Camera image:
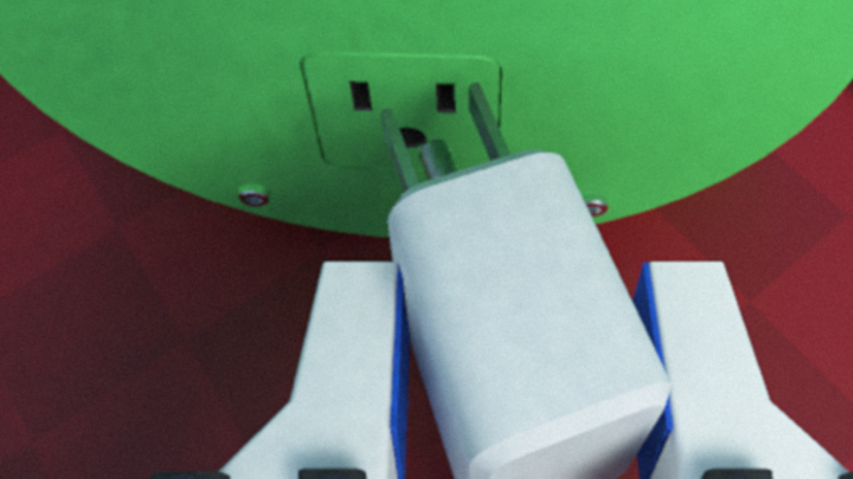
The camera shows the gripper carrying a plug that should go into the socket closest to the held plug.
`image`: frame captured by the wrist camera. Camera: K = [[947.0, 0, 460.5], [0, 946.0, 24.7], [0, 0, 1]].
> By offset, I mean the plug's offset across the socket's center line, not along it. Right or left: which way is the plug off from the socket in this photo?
It's off to the right.
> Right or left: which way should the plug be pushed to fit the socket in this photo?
It should be pushed to the left.
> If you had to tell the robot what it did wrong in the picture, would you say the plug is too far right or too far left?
I'd say it's too far right.
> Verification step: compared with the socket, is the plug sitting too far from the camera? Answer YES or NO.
NO
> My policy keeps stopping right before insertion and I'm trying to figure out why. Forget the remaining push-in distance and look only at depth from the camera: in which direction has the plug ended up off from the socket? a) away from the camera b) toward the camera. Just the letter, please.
b
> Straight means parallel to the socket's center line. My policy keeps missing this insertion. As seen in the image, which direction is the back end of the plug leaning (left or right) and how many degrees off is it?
Right, 22 degrees
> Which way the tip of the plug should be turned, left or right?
It should be turned to the right.
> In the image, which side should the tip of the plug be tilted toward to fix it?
Right
